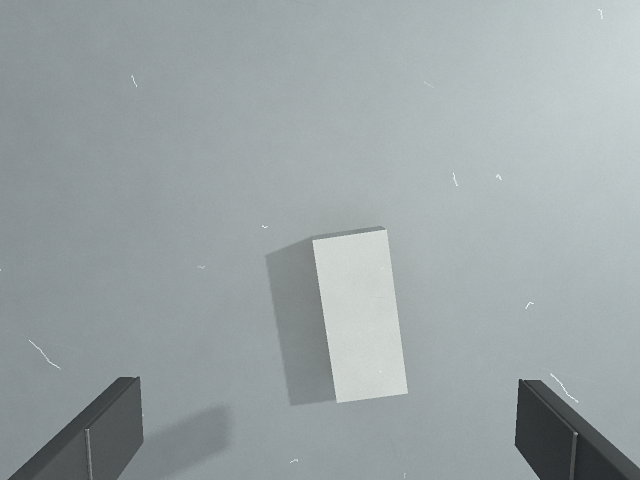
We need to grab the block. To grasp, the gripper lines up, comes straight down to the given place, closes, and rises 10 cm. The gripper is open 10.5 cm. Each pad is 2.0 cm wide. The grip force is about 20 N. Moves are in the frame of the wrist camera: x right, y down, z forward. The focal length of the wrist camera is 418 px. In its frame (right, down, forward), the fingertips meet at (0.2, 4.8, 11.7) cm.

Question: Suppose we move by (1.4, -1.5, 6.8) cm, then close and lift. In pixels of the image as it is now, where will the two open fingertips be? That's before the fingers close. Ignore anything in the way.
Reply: (237, 314) and (475, 315)

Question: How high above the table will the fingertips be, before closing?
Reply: 1.2 cm

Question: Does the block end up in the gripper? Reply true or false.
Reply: true
